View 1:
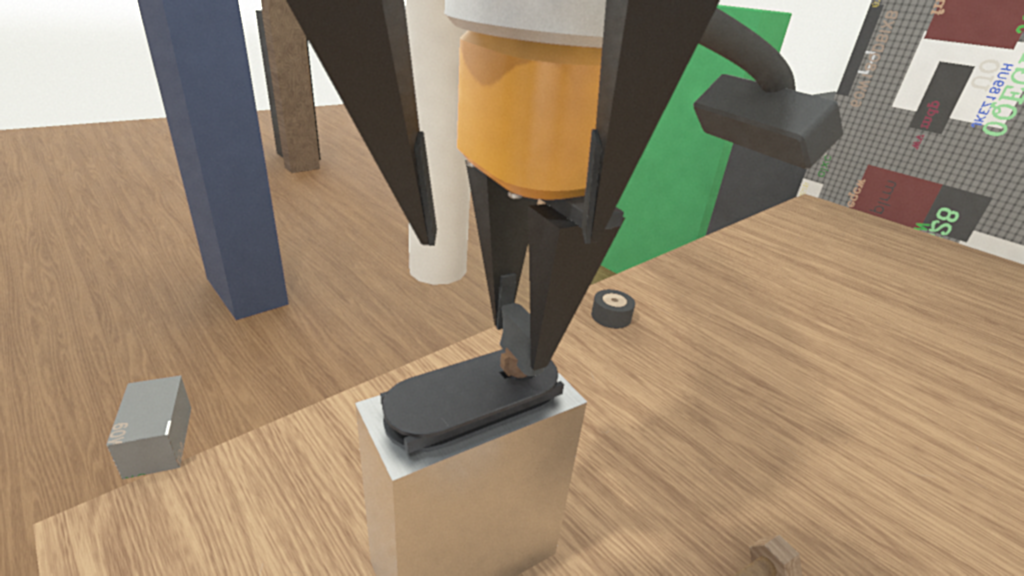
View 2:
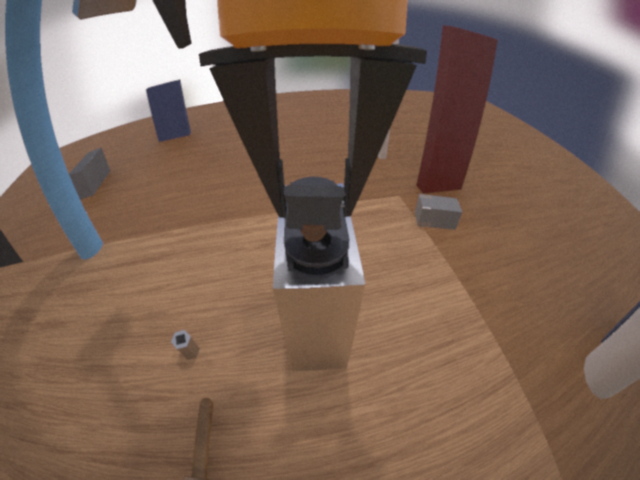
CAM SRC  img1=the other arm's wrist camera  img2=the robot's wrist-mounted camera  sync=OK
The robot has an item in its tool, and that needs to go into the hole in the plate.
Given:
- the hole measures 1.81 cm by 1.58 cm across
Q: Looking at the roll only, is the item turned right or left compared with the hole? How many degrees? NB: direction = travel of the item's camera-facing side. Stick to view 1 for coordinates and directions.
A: Left, 3 deg
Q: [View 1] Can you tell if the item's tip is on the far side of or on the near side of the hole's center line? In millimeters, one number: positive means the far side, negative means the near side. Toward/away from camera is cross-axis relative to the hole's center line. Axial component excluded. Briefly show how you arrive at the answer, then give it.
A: View 1: tip at (519, 370), hole at (520, 369)
View 2: tip at (313, 235), hole at (317, 239)
Let g be the gap along the axis, d the offset away from view 1's camera, and s the offset to the right in view 1
s ≈ -0.4 mm
In view 1 it looks -0.9 mm out along the axis: 0.77 g + 0.64 d = -0.9
In view 2 it looks 2.1 mm out along the axis: 0.73 g - 0.38 d - 0.57 s = 2.1
Solving: g = 1.1 mm, d = -2.8 mm
Answer: -2.8
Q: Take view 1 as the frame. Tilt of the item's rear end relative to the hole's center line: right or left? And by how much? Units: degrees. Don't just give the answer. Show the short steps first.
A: Tip at (519, 370)
20 mm back along its center line: (522, 336)
If it were straight, that would be at (523, 337)
The difference has a component of 0.9 px left
At about 2.18 px/mm, that's 0.9 / 2.18 = 0.4 mm
Its rear end leans asin(0.4 / 20) = 1° that way, so its tip points right
Answer: Left, 1 deg
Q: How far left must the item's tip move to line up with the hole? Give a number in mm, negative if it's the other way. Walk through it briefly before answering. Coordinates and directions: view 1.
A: Tip at (519, 370), hole at (520, 369)
Gap along the axis ≈ 1.2 mm
Pushed straight in, it lands at (519, 372)
Its miss has a component of 0.7 px left
Scale that way ≈ 2.08 px/mm
Offset = 0.7 / 2.08 = 0.3 mm
Answer: -0.3
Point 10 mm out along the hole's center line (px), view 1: (522, 352)
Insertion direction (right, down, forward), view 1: [-0.09, 0.86, 0.51]
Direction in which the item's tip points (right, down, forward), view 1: [-0.07, 0.87, 0.48]
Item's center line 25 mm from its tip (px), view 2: (314, 197)
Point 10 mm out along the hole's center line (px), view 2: (317, 225)
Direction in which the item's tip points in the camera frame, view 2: [-0.03, 0.73, 0.68]
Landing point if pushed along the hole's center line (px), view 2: (313, 236)
